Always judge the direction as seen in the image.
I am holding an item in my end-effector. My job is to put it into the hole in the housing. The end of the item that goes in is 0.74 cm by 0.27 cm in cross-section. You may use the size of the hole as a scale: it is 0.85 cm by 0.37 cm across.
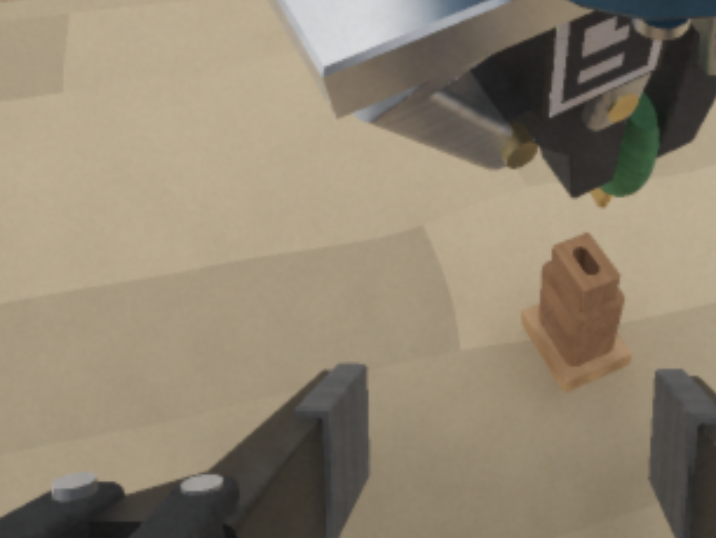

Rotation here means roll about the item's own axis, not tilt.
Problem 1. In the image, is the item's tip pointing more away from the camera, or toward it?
Away
